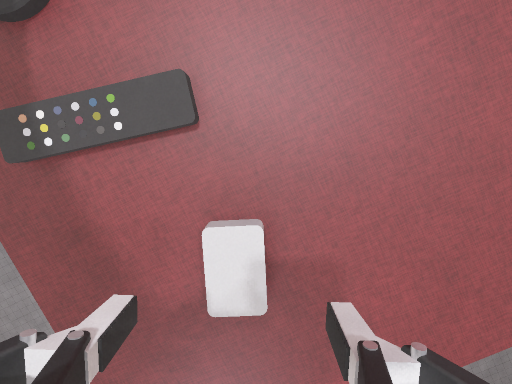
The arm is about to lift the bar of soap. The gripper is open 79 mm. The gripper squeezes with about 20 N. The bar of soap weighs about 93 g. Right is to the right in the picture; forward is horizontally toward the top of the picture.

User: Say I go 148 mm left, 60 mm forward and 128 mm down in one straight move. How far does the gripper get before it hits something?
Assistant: All the way
